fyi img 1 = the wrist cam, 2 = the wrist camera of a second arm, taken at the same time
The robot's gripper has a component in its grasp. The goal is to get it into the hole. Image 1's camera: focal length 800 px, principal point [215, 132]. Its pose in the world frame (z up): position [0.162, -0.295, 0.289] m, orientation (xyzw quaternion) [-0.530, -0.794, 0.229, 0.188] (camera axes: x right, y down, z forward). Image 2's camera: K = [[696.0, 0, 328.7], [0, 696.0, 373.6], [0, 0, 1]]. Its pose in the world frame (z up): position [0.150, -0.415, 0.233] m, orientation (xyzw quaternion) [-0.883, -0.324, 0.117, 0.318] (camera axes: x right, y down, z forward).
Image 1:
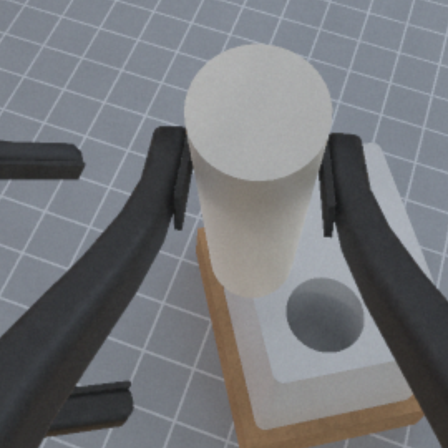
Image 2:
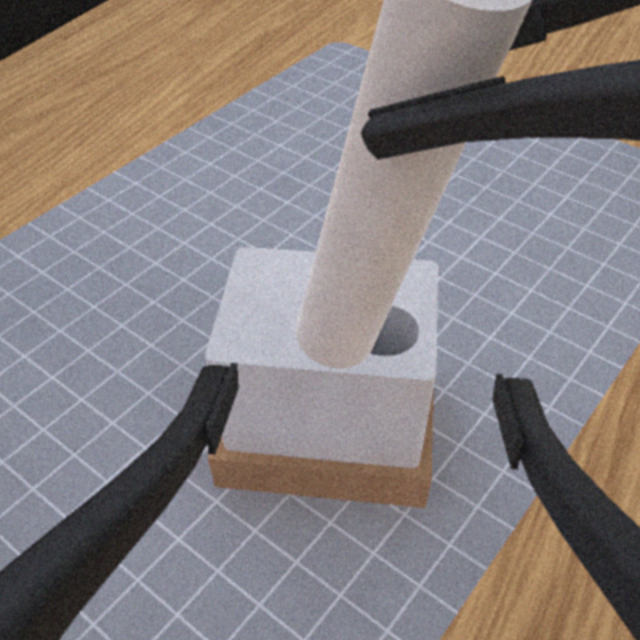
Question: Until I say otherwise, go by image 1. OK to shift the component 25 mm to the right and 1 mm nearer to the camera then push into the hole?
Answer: No. Swing the component's top 14.3 deg further from the camera, pivoting on its lower end. Then make that move, and push it straight in.

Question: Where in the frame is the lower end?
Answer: [251, 256]

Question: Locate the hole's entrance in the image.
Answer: [325, 314]

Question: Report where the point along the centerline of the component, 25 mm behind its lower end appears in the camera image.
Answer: [252, 235]

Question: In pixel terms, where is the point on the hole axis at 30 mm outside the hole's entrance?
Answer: [344, 270]

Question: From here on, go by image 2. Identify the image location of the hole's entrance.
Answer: [383, 329]

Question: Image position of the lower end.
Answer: [334, 334]

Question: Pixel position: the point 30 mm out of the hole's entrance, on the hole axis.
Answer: [390, 258]

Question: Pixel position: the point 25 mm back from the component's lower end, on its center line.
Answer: [354, 280]

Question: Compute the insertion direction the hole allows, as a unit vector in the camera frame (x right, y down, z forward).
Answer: [0.00, 0.64, 0.77]

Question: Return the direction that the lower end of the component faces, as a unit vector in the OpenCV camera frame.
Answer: [-0.19, 0.50, 0.85]

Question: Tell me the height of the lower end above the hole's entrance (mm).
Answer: 18

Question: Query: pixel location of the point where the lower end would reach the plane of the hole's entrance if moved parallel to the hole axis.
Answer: [334, 374]

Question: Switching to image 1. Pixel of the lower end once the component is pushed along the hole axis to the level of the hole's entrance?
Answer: [246, 283]

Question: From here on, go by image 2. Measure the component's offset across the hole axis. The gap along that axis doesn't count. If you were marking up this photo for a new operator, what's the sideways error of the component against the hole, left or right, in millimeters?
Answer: Left, 15 mm

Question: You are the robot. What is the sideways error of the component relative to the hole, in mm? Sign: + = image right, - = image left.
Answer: -15 mm
